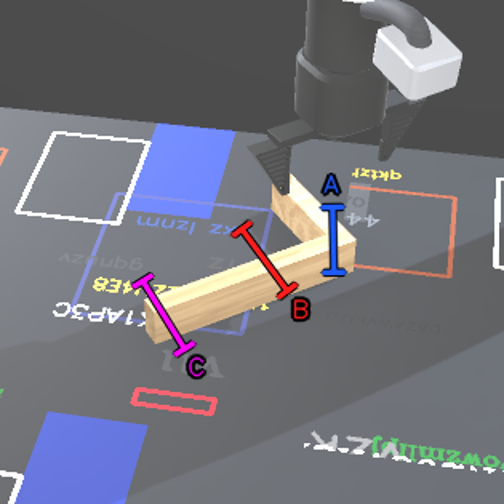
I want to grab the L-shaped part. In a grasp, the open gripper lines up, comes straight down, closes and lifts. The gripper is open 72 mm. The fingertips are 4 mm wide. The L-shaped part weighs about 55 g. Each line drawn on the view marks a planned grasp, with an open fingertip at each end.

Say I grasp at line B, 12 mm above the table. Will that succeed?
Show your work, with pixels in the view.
Open fingertips: (241, 229) and (287, 290)
Way in: clear.
The fingers overlap it by 16 mm from their tips.
Width at the pads: 13 mm
Once gripped, the pads press on it head-on.
Weight: about 55 g
Center of mass: (270, 262), 14 mm horizontally from the middle of where it's gripped
The pads can hold that.
Answer: Yes
